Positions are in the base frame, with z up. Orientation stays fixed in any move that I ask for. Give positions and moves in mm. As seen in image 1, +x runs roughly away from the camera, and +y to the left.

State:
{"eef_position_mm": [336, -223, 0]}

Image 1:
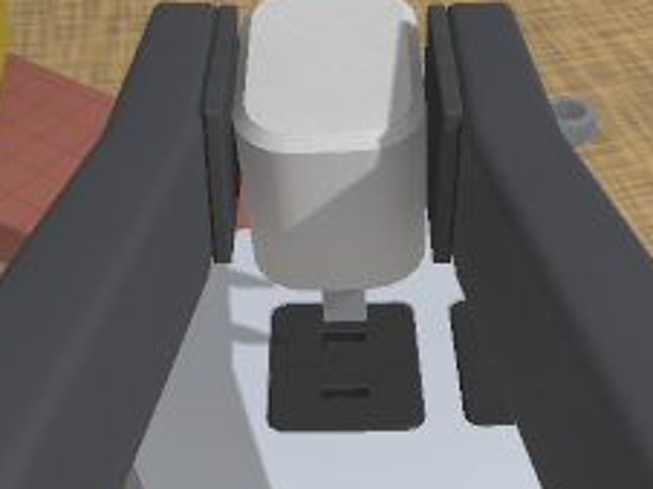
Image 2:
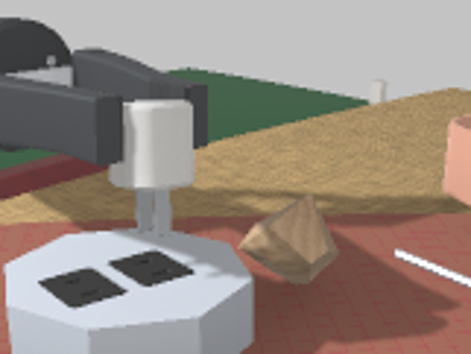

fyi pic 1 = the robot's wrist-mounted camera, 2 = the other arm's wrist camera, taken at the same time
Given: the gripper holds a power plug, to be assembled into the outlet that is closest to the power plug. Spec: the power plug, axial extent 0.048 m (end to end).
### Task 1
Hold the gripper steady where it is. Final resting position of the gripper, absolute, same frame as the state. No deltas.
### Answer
[336, -223, 0]

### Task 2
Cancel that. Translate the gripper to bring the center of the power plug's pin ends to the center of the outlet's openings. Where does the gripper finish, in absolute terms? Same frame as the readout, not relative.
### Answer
[333, -223, -14]
